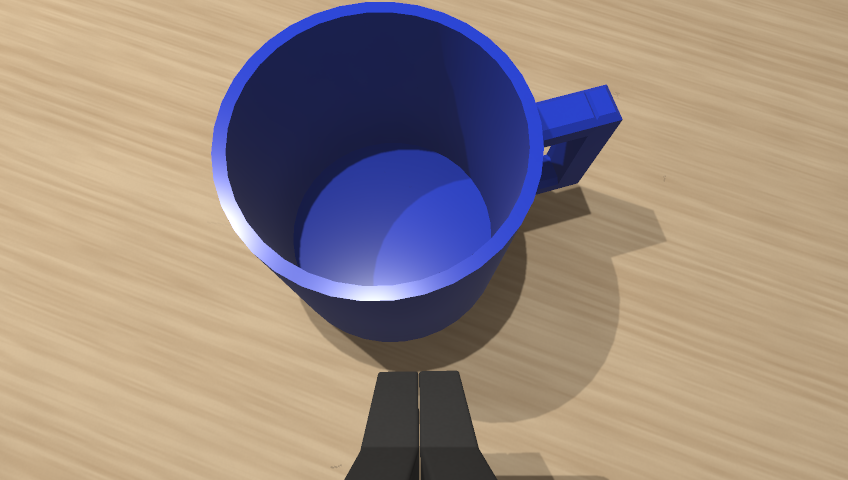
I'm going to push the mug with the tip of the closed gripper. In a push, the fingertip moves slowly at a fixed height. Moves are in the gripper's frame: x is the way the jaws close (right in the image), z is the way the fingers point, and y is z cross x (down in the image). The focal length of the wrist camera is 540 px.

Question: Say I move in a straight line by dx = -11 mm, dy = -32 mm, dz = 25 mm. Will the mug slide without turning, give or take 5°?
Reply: No.
